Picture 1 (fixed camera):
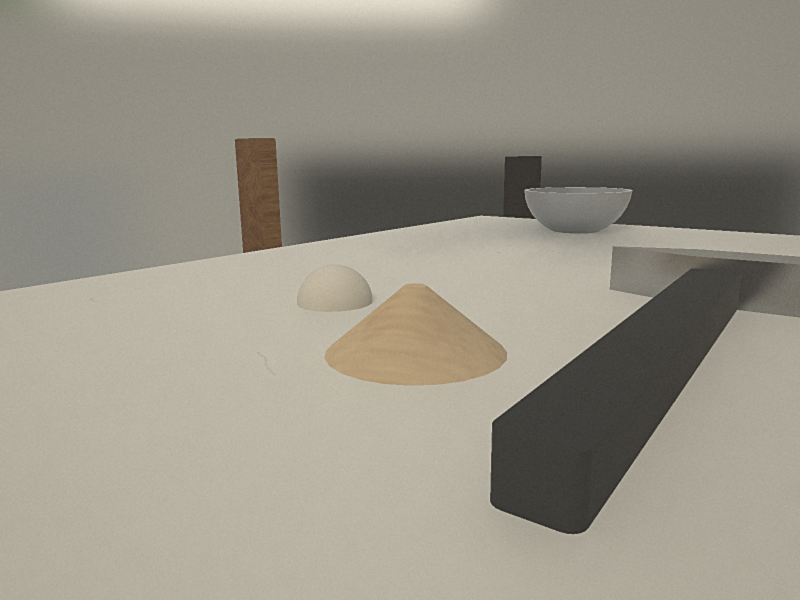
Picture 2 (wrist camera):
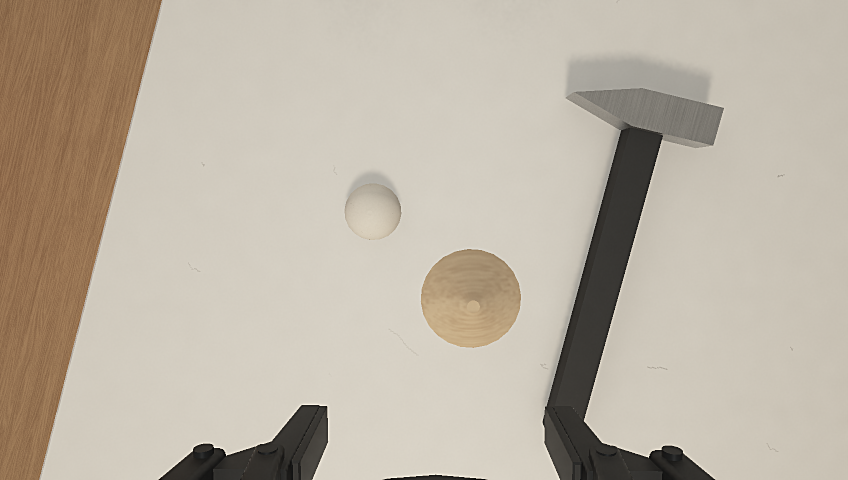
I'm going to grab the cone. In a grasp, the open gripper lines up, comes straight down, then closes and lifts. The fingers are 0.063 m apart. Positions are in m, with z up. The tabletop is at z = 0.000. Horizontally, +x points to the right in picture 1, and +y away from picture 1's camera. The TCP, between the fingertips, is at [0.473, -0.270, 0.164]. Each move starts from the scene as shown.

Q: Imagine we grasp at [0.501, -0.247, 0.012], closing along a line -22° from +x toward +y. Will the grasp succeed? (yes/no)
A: no

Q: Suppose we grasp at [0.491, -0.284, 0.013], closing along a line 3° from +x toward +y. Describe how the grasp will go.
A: It slips out of the fingers as they lift.

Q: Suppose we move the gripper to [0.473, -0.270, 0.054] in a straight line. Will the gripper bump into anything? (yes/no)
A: no

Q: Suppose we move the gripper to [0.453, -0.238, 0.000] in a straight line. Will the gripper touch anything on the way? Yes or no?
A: Yes

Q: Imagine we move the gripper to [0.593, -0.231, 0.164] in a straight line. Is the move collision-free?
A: Yes
